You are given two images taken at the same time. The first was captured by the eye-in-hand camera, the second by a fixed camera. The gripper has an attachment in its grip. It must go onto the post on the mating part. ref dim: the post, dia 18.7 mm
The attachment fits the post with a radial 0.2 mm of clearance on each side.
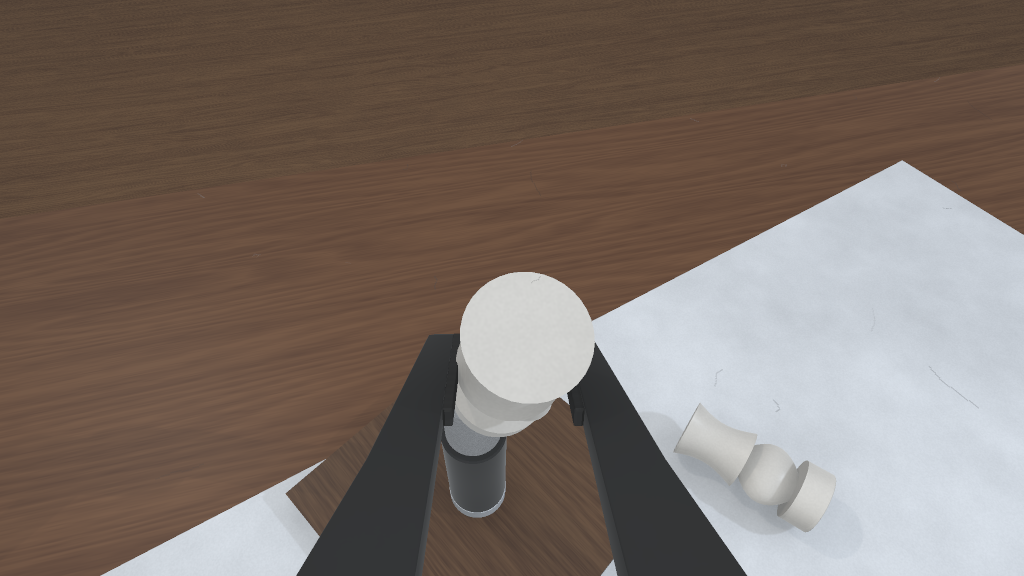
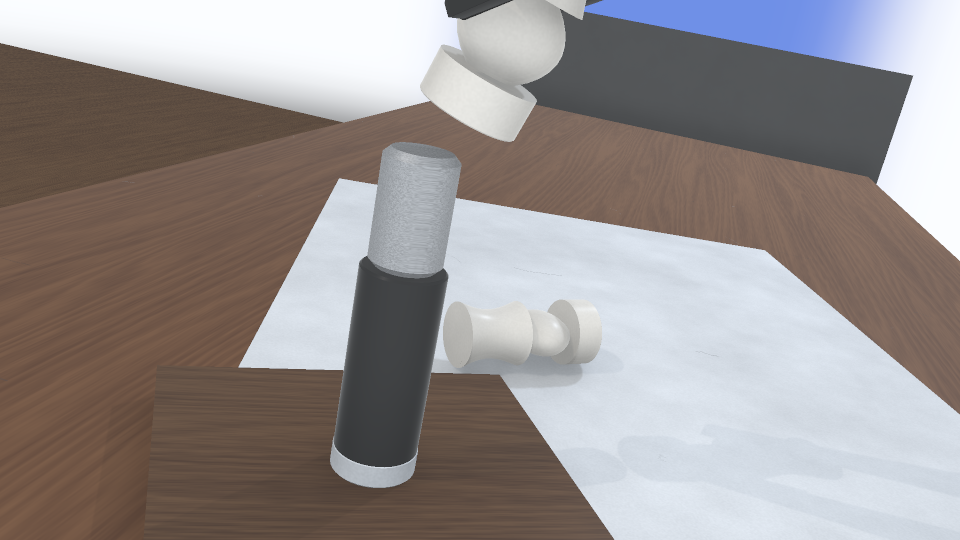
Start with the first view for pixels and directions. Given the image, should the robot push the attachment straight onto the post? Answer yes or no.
No. Tilt the attachment's back end 5 degrees to the left and 19 degrees further from the camera, pivoting on its leading end. Shift the attachment 0.008 m to the left and 0.006 m further from the camera. Then slide it straight on.
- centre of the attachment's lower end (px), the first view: [497, 389]
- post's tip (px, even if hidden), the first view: [470, 388]
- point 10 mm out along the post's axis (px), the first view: [469, 370]
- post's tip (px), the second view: [423, 150]
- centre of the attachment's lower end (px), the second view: [467, 113]
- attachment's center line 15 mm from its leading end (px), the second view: [499, 56]
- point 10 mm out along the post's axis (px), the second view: [430, 107]
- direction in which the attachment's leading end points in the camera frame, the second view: [-0.49, 0.80, 0.34]
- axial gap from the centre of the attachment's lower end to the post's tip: 0.010 m
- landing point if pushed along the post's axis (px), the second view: [460, 153]
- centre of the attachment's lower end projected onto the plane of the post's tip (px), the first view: [497, 405]
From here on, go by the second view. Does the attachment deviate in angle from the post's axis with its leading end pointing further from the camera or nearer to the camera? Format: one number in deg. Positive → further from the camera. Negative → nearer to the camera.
4
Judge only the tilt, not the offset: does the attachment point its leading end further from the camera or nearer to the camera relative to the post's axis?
further
